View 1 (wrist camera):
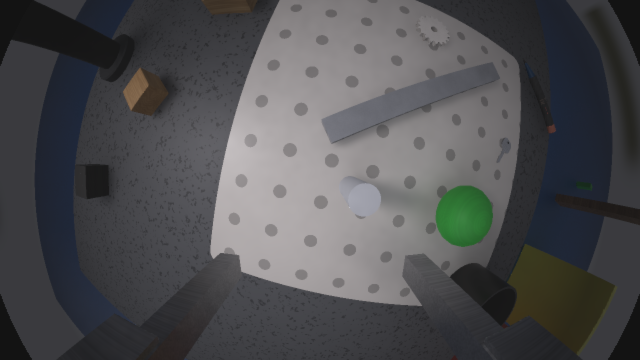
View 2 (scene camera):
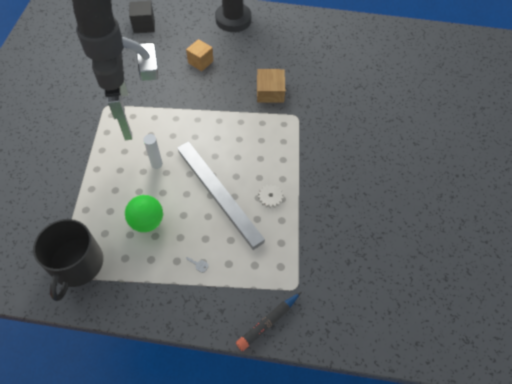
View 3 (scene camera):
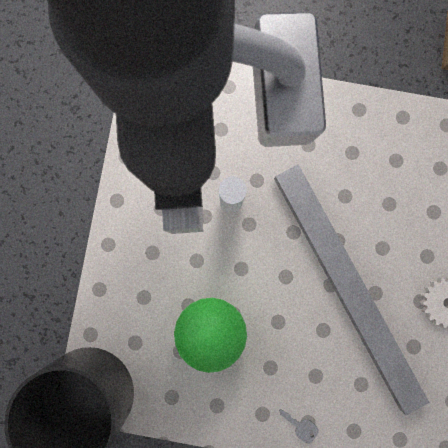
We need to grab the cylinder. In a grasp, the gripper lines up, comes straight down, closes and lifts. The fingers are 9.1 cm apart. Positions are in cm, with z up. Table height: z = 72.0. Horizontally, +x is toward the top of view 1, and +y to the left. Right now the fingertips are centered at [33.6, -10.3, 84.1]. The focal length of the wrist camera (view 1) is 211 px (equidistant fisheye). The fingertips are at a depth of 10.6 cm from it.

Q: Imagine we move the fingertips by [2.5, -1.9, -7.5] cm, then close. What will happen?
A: It's held firmly, and lifts cleanly.
